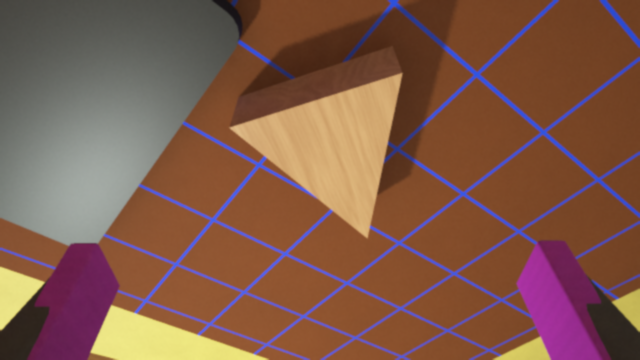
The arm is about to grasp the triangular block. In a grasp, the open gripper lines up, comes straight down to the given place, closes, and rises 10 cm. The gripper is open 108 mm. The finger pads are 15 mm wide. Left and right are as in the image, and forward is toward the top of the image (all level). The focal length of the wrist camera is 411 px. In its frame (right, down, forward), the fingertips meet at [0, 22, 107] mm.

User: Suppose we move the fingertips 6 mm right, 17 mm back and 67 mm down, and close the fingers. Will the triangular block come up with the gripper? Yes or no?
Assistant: No

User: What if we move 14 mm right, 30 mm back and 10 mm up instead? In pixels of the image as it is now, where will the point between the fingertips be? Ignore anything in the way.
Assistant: [367, 357]

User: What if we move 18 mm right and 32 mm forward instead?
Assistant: [403, 165]
